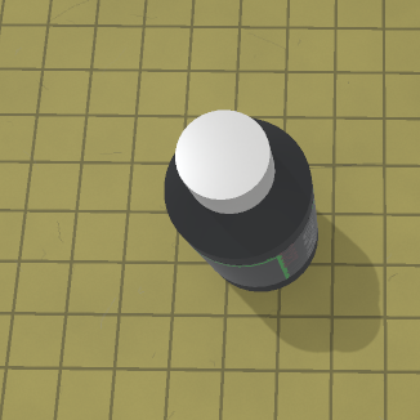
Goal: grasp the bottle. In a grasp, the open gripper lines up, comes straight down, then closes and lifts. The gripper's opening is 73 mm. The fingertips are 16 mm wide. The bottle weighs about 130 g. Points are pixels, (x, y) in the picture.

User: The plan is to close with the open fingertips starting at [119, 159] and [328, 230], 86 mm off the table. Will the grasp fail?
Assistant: No.
